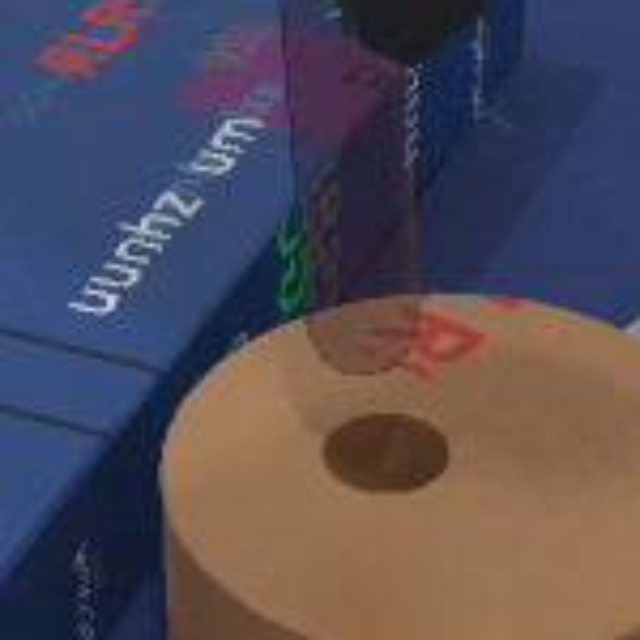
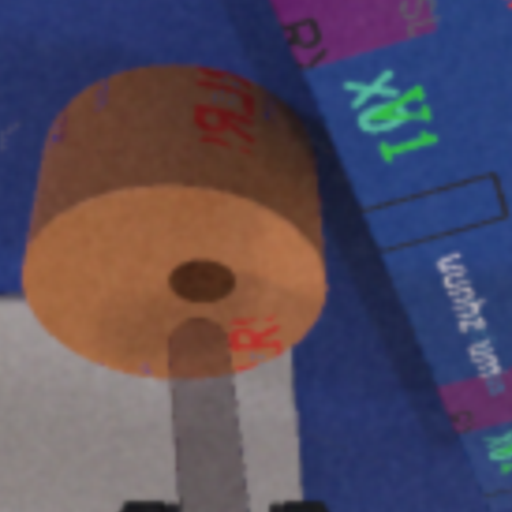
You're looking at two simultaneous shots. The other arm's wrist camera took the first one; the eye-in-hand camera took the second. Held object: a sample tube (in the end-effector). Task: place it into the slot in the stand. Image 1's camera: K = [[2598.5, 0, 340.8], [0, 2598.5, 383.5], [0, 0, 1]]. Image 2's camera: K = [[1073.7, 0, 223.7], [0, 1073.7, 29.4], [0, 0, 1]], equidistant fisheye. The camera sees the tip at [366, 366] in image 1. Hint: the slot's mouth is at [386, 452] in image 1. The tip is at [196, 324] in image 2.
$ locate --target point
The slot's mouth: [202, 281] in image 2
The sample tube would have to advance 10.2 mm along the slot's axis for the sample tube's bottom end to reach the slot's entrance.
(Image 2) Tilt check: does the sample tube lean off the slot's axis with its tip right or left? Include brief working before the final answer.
Tip at [196, 324]
20 mm back along its center line: [208, 447]
If it were straight, that would be at [194, 447]
The difference has a component of 14.3 px right
At about 8.0 px/mm, that's 14.3 / 8.0 = 1.8 mm
Its tail end leans asin(1.8 / 20) = 5° that way, so its tip points left
Final answer: left
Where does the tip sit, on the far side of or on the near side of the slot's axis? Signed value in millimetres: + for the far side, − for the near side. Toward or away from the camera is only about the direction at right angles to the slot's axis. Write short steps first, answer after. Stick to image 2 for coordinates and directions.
Image 2: tip at [196, 324], slot at [202, 281]
Image 1: tip at [366, 366], slot at [386, 452]
Let g be the gap along the axis, d the offset away from image 2's camera, and s the offset to the right in image 2
s ≈ -0.6 mm
In image 2 it looks 5.9 mm out along the axis: 0.76 g + 0.64 d = 5.9
In image 1 it looks -1.6 mm across the axis (right is positive): 0.69 d - 0.72 s = -1.6
Solving: g = 10.2 mm, d = -2.9 mm
Final answer: -2.9
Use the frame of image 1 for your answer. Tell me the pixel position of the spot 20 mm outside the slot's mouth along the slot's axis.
[389, 237]
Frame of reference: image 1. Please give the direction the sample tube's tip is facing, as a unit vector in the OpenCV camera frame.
[0.06, 0.83, 0.55]
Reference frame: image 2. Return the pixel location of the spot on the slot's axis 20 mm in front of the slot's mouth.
[200, 394]
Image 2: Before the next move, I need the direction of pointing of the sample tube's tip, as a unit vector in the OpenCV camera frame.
[-0.09, -0.59, 0.80]
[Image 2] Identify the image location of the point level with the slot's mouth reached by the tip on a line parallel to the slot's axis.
[197, 268]
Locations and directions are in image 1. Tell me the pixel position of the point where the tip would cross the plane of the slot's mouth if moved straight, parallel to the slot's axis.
[365, 473]
